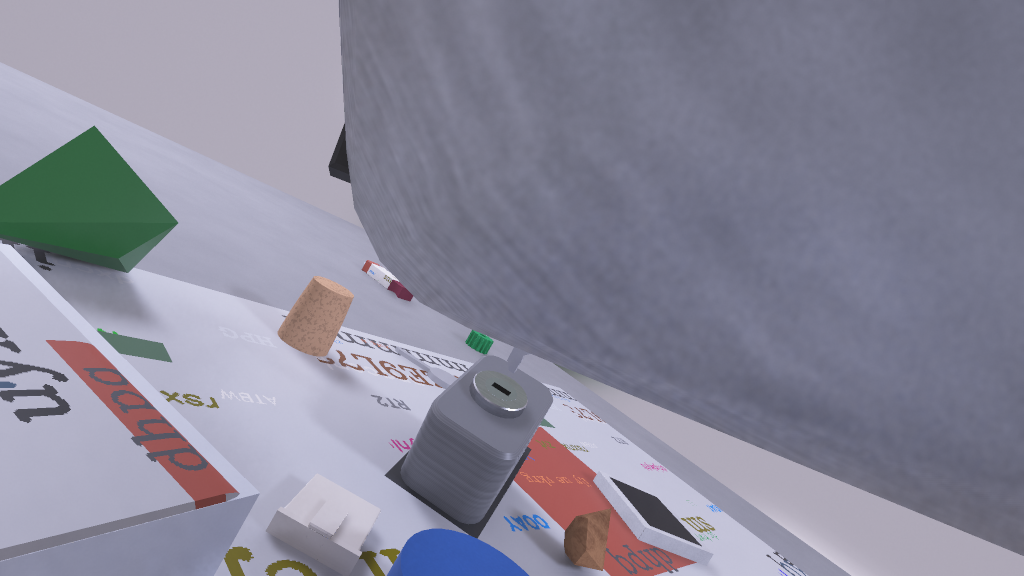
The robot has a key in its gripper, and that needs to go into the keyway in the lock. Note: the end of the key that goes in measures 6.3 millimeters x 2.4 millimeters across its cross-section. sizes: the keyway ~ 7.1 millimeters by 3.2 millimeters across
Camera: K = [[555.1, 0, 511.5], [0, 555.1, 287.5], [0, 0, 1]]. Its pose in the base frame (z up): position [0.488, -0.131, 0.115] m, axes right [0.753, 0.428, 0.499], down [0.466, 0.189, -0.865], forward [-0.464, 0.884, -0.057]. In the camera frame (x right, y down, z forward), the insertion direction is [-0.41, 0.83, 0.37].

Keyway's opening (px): (501, 389)
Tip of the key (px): (512, 370)
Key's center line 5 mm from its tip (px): (518, 359)
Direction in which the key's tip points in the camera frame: [-0.42, 0.83, 0.37]
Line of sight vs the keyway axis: 59°
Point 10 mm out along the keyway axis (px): (512, 367)
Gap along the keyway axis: 12 mm
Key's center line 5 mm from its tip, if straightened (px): (518, 359)
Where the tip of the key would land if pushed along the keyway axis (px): (498, 396)

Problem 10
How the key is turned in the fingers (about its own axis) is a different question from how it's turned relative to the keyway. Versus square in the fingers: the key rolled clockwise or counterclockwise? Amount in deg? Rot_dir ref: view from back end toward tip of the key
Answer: 29° clockwise

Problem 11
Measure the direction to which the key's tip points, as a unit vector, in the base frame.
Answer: [-0.10, 0.31, -0.95]

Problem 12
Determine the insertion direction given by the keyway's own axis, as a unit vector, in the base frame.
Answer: [-0.09, 0.31, -0.95]

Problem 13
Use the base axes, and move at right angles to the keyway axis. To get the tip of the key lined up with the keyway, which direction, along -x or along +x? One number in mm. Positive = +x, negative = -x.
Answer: -2

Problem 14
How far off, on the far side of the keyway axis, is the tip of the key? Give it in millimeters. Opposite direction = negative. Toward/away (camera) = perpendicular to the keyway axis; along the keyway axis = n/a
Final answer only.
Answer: -5

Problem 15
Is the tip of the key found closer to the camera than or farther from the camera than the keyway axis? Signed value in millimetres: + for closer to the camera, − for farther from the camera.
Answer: +5
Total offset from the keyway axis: 5 mm
